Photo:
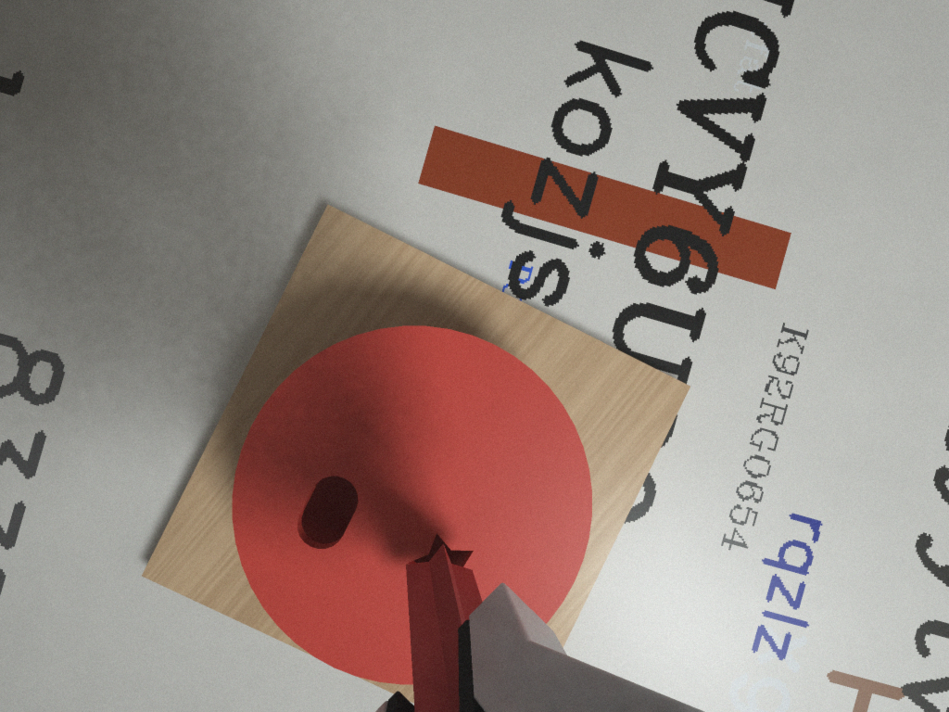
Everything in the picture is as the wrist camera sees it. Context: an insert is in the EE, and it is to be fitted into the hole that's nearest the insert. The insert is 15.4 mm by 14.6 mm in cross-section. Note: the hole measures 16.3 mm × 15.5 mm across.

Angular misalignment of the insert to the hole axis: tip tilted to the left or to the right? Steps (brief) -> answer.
Tip at (437, 577)
30 mm back along its center line: (453, 663)
If it were straight, that would be at (432, 651)
The difference has a component of 21.4 px to the right
At about 5.81 px/mm, that's 21.4 / 5.81 = 3.7 mm
Its tail end leans asin(3.7 / 30) = 7° that way, so its tip points to the left
Final answer: Left
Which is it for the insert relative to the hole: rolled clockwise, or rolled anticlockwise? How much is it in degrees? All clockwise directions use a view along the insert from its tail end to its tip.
Clockwise, 19°
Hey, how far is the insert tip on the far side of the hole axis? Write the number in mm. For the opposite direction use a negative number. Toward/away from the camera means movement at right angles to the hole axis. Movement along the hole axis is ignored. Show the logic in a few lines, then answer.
Tip at (437, 577), hole at (442, 567)
Gap along the axis ≈ 9.3 mm
Pushed straight in, it lands at (438, 561)
Its miss has a component of 5.5 px nearer to the camera
Scale that way ≈ 4.07 px/mm
Offset = 5.5 / 4.07 = 1.4 mm
Final answer: -1.4
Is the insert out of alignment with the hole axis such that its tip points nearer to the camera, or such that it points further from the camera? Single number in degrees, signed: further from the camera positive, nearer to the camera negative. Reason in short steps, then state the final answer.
If it were straight, the insert would be seen about 23° from end-on
It's seen about 28° from end-on
Its tail end leans 28 - 23 = 5° further from the camera, so its tip points nearer to the camera
Final answer: -5
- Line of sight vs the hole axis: 22°
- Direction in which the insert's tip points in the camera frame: [-0.16, -0.08, 0.98]
